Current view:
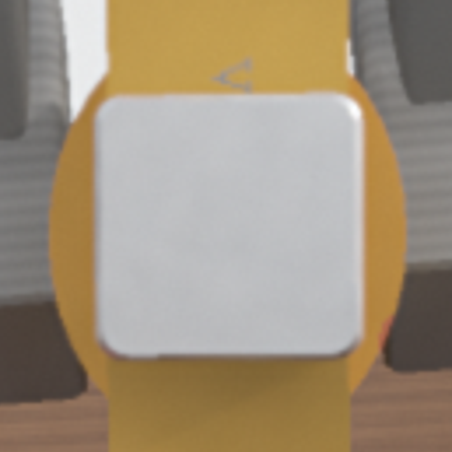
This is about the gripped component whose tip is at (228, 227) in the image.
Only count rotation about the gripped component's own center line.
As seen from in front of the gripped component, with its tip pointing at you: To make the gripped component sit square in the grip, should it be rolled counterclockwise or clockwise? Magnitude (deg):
counterclockwise, 4°

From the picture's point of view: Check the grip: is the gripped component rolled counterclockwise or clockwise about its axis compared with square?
clockwise

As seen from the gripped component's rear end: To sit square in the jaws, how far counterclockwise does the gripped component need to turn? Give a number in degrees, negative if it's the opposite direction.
-4
